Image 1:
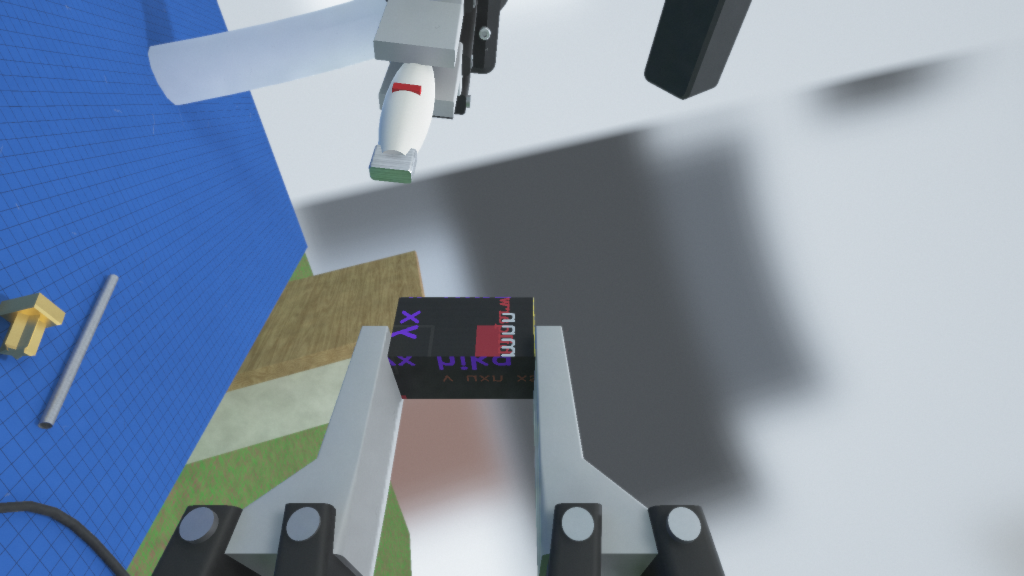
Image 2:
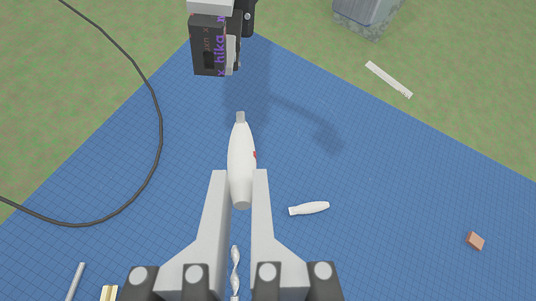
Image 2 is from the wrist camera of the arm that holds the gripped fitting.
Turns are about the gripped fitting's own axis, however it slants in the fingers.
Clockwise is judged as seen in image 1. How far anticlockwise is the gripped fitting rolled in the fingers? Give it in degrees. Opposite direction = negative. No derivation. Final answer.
0.0
